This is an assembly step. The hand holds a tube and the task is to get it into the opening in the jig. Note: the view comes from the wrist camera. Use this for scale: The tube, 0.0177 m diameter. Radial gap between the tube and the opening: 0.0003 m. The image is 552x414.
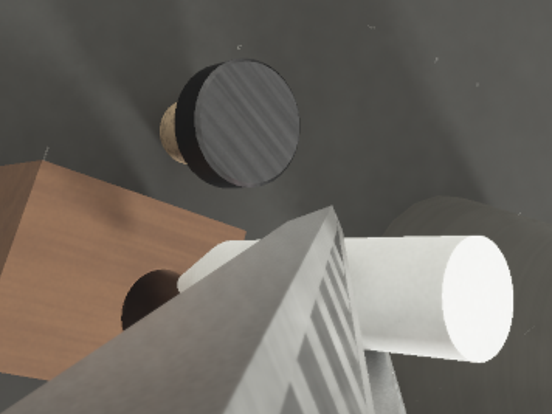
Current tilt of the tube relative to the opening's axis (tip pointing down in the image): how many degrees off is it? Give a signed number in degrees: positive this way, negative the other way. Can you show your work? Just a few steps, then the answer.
Tip at [186, 284]
50 mm back along its center line: [357, 292]
If it were straight, that would be at [348, 302]
The difference has a component of 11.5 px up in the image
At about 6.28 px/mm, that's 11.5 / 6.28 = 1.8 mm
Its back end leans asin(1.8 / 50) = 2° that way, so its tip points down in the image
So: +2
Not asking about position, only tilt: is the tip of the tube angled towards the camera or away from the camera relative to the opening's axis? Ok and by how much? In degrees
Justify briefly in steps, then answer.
If it were straight, the tube would be seen about 32° from end-on
It's seen about 34° from end-on
Its back end leans 34 - 32 = 2° away from the camera, so its tip points towards the camera
So: 2° towards
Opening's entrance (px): [160, 312]
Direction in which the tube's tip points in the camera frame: [-0.71, 0.16, 0.69]
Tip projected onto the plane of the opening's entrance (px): [160, 281]
